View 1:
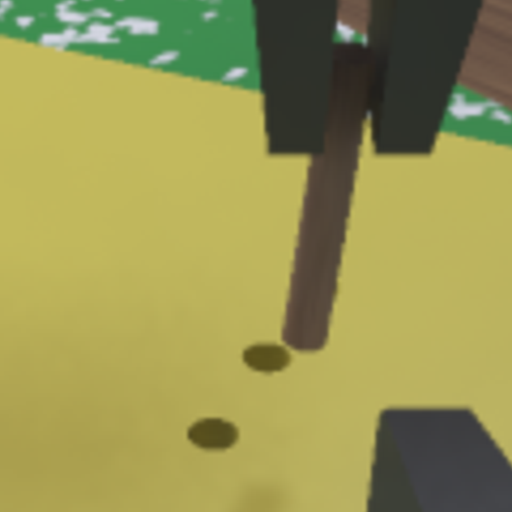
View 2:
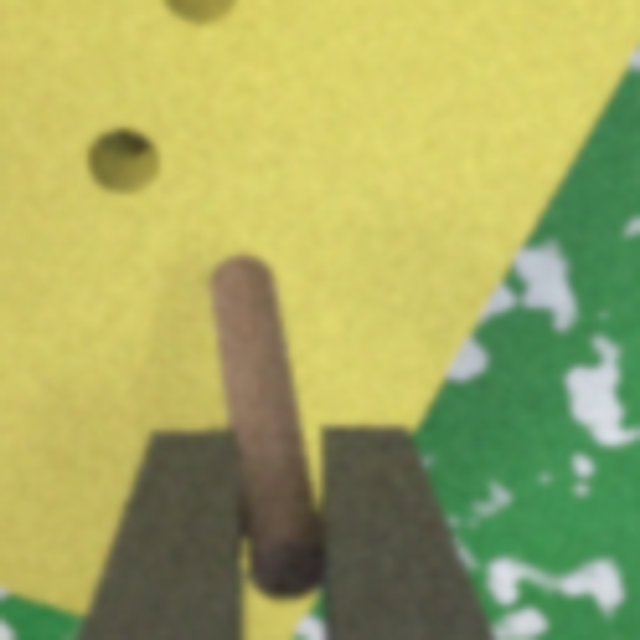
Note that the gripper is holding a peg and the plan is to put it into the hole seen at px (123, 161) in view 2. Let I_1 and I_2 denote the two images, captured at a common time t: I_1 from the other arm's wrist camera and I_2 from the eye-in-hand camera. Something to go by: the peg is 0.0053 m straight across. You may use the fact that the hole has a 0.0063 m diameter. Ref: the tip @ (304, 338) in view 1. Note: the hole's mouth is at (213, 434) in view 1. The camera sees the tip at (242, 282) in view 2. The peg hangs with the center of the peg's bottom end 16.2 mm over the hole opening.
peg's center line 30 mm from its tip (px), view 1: (342, 110)
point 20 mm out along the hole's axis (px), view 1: (217, 299)
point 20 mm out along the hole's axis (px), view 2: (112, 285)
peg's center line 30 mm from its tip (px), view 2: (278, 508)
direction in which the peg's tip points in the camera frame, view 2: [-0.08, -0.59, 0.81]
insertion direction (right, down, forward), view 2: [0.00, -0.60, 0.80]
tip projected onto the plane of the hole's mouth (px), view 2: (242, 183)
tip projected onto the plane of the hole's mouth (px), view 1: (296, 446)

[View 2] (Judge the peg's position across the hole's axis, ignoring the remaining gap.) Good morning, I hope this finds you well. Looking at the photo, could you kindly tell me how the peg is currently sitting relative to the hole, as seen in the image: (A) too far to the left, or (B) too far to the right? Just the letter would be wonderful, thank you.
B

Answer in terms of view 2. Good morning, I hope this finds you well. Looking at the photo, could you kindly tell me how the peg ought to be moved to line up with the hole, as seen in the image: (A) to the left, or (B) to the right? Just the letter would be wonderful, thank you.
A

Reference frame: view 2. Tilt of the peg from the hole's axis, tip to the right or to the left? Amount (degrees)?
left, 5°

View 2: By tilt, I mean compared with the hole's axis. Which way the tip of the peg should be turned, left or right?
It should be turned to the right.
